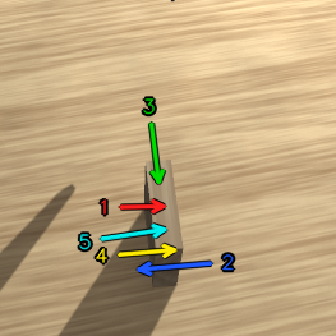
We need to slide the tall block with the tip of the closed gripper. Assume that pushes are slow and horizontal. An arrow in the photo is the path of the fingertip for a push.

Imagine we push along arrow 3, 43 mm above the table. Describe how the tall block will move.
It slides along with almost no turn.
